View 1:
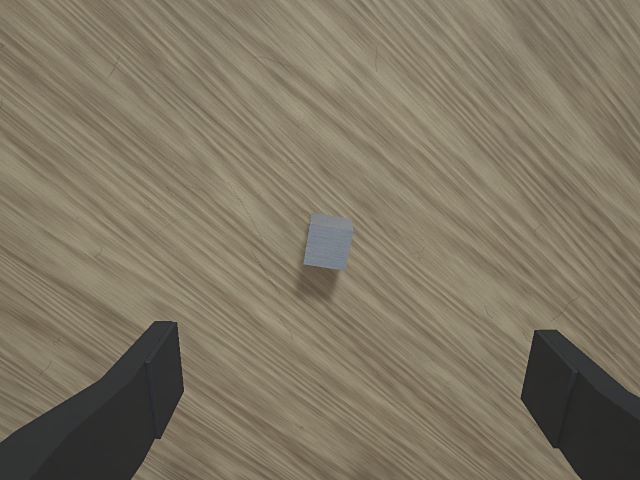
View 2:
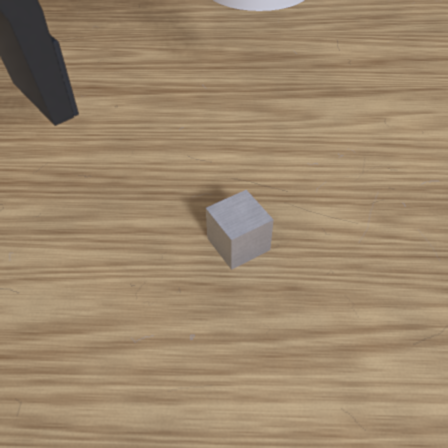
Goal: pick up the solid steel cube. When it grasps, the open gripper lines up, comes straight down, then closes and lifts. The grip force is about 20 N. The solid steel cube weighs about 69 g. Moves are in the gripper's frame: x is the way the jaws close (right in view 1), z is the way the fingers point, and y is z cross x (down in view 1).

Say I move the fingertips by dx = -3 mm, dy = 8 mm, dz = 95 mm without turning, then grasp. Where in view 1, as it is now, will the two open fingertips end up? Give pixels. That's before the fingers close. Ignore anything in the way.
(237, 262) and (433, 266)

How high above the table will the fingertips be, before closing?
7 mm

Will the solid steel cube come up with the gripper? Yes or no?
Yes
